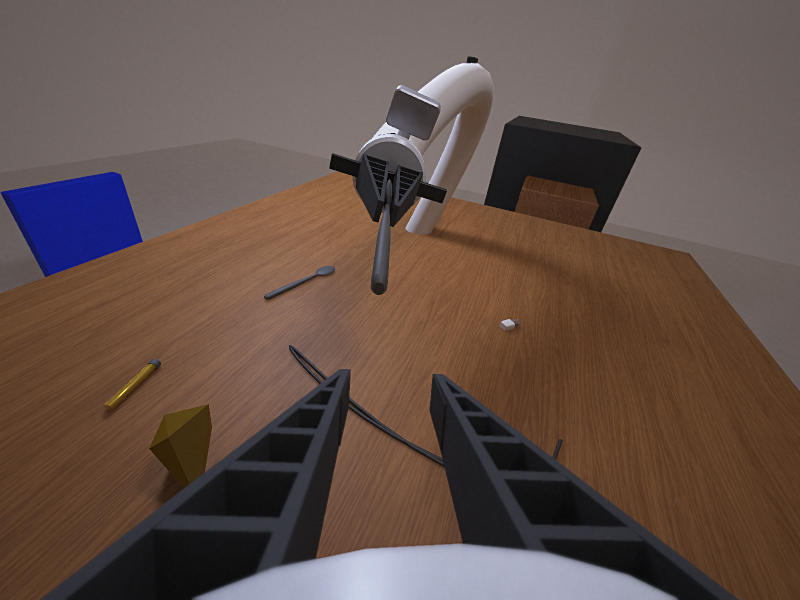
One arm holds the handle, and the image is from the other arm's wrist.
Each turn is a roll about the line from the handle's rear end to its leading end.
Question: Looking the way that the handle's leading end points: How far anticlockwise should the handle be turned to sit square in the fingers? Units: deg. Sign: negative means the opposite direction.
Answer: 10

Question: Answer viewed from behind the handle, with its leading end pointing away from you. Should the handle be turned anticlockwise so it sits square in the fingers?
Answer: yes

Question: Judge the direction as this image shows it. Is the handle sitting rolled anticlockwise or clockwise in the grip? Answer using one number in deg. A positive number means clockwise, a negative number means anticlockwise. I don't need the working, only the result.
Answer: -10

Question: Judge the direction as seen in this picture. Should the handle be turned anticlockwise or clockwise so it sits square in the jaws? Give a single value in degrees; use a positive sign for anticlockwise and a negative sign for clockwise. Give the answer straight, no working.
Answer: -10
